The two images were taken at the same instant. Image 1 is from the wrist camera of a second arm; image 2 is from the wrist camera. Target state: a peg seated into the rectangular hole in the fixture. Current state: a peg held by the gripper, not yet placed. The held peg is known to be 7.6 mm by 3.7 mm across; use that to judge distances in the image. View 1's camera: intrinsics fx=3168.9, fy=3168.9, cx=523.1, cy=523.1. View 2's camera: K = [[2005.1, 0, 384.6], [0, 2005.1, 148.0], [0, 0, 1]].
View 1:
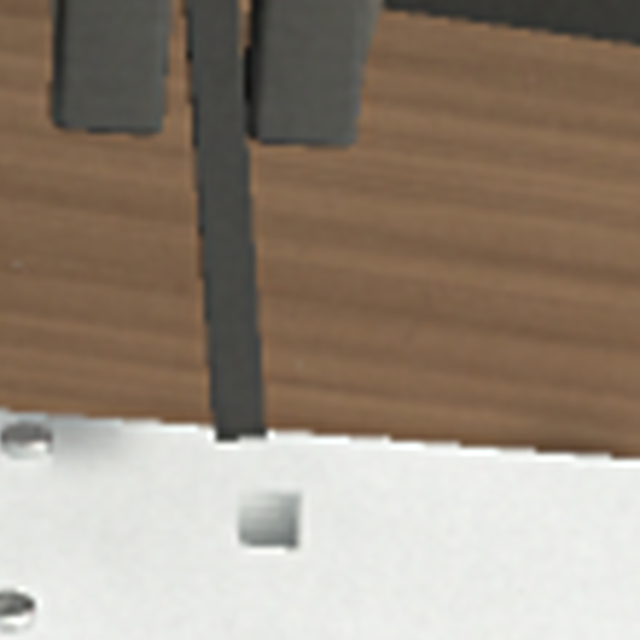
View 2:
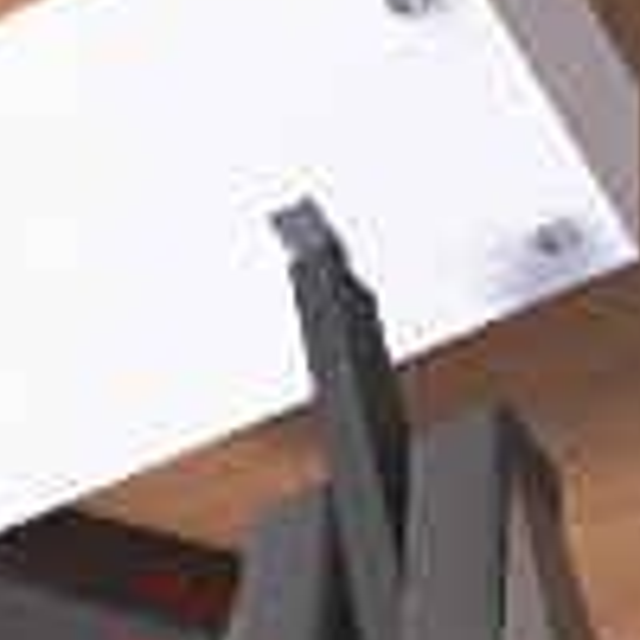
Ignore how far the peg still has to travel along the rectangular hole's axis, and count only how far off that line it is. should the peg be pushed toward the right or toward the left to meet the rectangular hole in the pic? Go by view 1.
toward the right

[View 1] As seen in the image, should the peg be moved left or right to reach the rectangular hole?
Right

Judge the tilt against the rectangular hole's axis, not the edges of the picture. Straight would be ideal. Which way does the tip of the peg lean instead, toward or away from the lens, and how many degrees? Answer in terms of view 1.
Toward the lens, 16°

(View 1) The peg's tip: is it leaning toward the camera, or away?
toward

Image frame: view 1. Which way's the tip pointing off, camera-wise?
Toward the camera.

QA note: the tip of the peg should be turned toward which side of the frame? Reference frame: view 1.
Left
